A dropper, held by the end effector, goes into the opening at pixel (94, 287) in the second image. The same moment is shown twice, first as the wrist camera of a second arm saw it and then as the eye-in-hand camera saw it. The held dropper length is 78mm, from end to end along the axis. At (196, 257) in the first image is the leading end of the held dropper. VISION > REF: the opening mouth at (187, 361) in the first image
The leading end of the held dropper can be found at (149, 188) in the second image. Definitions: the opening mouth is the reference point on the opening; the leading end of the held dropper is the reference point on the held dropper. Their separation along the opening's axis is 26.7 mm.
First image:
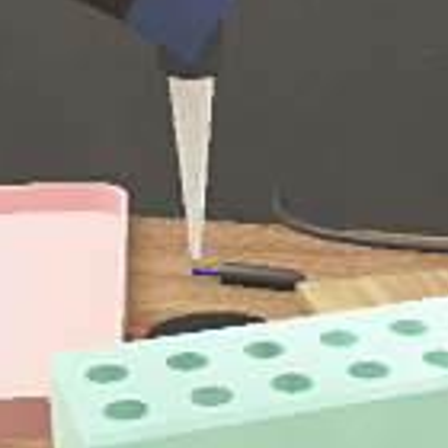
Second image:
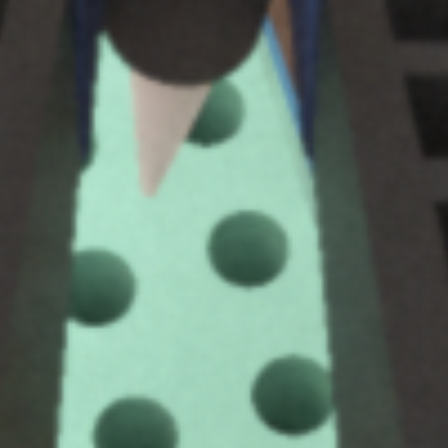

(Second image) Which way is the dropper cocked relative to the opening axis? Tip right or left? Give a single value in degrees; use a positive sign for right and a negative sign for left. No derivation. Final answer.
-4
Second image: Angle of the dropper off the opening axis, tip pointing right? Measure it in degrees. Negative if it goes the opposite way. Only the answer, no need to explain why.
-4
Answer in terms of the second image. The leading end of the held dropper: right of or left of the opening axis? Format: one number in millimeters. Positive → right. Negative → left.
6.5
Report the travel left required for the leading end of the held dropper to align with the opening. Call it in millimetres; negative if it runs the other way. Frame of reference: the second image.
6.5
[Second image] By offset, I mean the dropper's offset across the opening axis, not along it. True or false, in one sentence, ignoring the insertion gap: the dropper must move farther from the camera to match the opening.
False, it must not move farther from the camera.
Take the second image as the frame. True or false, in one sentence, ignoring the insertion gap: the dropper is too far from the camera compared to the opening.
True, it is too far from the camera.
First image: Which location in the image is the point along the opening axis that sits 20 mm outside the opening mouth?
(184, 277)
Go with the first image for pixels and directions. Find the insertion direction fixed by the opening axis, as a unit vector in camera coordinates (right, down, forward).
[-0.01, 0.91, 0.42]
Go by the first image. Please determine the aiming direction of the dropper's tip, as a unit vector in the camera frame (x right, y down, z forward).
[-0.02, 0.88, 0.48]
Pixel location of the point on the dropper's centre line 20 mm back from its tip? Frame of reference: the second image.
(163, 112)
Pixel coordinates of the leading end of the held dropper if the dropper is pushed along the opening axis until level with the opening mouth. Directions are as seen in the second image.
(150, 265)
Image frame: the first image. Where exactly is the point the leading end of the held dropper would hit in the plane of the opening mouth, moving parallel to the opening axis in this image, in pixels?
(199, 373)
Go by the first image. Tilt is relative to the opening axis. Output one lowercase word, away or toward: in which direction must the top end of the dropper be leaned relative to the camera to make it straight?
away
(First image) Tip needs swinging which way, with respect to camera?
Toward the camera.
